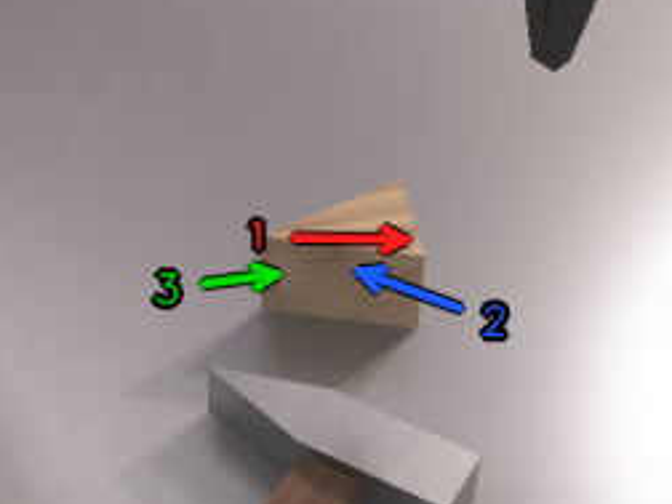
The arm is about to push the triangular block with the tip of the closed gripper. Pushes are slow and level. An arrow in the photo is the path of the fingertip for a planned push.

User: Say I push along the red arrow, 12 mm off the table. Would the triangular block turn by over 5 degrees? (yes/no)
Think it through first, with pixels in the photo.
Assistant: The push goes from (294, 237) to (405, 239).
In the photo, it goes mostly right.
The center of mass is at (360, 260). Projected to the push's height, it's at (359, 276).
The push's line passes above the center of mass.
Pushing right, above the center of mass, turns it clockwise.
Answer: yes
